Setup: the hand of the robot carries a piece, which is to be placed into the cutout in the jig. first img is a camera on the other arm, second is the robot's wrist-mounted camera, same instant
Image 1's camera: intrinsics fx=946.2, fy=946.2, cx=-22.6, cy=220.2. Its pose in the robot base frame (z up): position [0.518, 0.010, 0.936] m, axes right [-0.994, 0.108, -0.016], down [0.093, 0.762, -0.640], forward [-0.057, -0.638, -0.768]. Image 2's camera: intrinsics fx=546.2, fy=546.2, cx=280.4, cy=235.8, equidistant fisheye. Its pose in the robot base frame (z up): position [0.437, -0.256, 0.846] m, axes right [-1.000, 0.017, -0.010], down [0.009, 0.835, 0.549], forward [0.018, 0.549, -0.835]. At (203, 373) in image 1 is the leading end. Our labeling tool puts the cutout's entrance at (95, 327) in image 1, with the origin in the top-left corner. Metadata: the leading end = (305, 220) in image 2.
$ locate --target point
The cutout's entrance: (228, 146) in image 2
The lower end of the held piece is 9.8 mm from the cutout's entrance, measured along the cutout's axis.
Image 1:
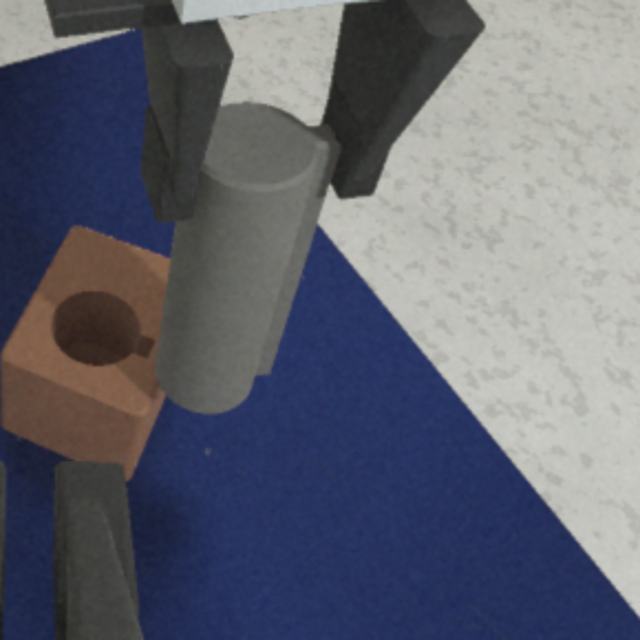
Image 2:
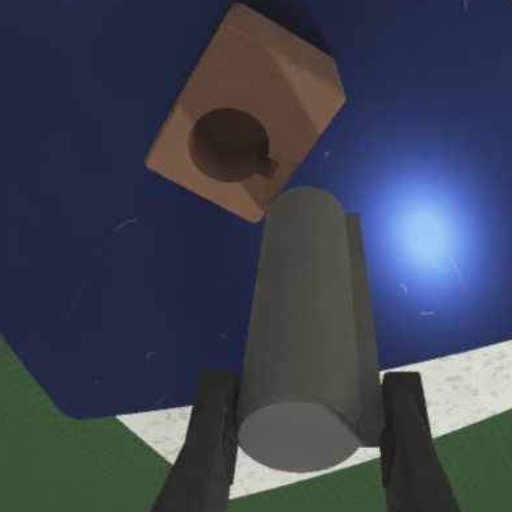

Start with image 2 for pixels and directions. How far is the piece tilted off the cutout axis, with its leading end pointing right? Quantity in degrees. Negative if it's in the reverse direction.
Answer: 3

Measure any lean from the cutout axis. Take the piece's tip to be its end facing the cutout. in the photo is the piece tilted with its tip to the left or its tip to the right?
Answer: right

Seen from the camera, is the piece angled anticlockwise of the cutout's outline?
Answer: Yes

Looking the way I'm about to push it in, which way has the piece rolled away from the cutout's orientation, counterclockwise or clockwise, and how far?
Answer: Counterclockwise, 33°.

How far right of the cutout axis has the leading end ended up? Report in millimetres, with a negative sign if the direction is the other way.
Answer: 32.2

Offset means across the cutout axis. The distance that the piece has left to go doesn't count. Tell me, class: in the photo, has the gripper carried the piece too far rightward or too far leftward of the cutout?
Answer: It has carried it too far rightward.

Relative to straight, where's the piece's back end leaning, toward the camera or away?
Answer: It's leaning toward the camera.

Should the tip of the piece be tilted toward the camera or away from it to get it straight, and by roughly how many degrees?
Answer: Toward the camera, 2°

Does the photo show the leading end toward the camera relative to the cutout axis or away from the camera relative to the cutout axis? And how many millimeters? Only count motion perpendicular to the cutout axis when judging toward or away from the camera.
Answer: away, 25.4 mm
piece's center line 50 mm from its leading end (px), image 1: (223, 280)
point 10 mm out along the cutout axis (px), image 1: (98, 311)
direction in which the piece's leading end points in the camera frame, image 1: [0.06, 0.66, 0.75]
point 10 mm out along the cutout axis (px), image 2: (225, 157)
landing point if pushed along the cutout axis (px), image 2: (305, 208)
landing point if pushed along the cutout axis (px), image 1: (198, 388)
